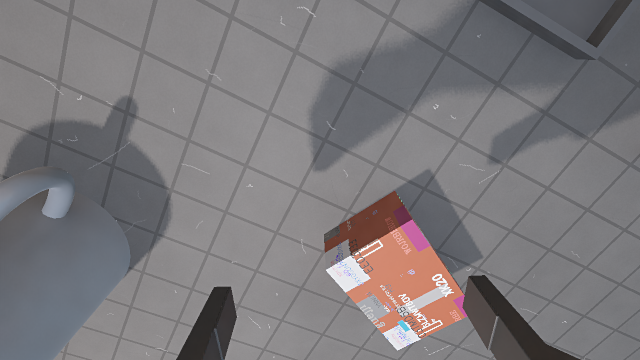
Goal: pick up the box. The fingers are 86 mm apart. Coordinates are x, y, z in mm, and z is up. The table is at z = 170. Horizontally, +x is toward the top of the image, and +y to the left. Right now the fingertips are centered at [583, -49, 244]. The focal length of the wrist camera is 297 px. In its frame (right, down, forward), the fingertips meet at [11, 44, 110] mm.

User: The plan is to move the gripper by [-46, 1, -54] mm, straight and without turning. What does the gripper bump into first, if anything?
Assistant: The box
